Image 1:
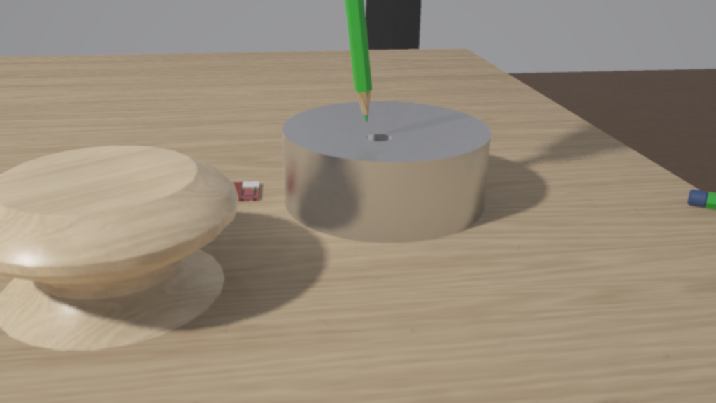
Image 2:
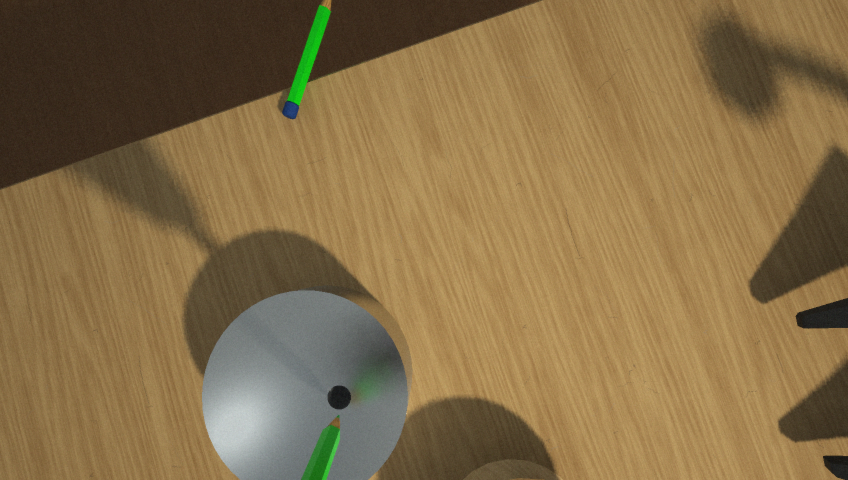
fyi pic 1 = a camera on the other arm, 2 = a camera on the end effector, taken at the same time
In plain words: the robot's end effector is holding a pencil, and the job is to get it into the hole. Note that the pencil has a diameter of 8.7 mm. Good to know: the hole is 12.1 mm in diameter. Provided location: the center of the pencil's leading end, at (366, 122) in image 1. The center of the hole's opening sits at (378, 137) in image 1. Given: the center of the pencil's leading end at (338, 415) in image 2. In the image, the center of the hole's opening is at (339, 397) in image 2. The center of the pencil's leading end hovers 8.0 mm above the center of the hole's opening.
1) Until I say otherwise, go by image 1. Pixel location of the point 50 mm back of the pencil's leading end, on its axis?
(355, 17)
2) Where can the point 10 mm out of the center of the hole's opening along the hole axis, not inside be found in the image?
(379, 117)
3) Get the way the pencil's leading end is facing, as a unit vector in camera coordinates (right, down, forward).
[0.10, 0.90, 0.42]
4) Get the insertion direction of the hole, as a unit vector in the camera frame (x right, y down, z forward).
[-0.01, 0.92, 0.39]
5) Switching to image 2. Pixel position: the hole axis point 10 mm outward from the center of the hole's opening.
(333, 404)
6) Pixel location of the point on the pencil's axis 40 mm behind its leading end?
(317, 469)
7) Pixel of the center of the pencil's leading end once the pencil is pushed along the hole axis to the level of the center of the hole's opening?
(342, 409)
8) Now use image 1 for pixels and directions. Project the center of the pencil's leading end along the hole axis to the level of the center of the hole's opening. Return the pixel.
(366, 137)
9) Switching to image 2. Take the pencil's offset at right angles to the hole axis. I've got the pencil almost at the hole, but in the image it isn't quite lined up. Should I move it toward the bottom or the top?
top
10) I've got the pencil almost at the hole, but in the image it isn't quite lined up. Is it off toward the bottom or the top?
bottom
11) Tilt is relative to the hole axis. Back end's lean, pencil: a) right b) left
a
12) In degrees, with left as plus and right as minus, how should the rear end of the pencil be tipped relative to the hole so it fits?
+3°
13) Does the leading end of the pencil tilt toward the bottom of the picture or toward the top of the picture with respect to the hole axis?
up
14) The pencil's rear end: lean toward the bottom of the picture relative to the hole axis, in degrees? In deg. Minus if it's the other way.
6
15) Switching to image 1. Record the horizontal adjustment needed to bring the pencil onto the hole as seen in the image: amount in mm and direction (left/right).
6.1 mm right
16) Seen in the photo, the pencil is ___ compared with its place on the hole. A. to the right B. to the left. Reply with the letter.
B
